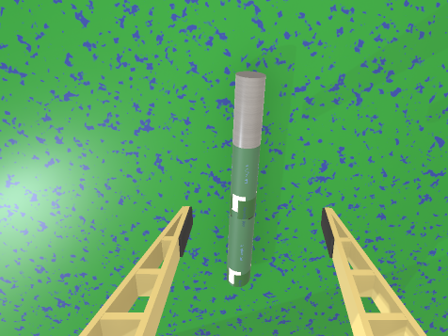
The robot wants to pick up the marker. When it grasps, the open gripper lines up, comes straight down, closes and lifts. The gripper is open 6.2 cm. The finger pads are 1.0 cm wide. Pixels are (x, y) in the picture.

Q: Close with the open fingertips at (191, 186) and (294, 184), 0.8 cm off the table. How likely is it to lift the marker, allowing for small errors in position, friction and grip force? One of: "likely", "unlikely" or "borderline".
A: borderline
